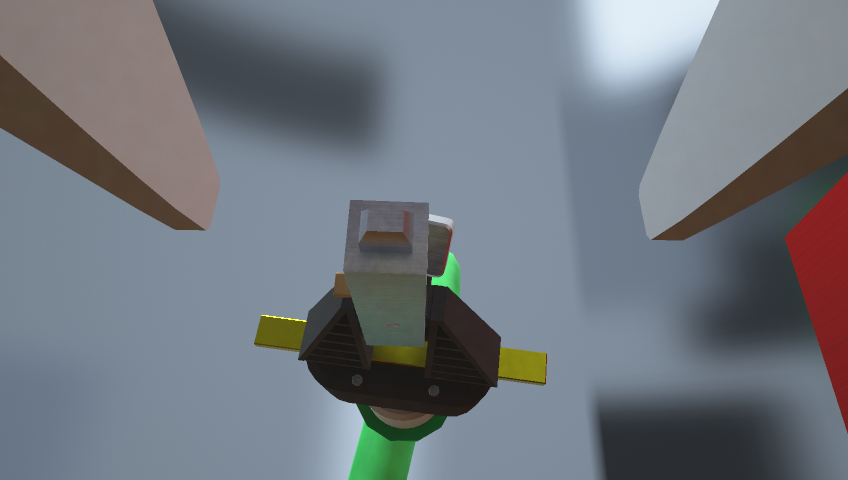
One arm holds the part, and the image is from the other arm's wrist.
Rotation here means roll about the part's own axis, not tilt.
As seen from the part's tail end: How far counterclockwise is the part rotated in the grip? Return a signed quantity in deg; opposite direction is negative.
-6
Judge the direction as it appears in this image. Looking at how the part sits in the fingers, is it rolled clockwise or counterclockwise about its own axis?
Counterclockwise
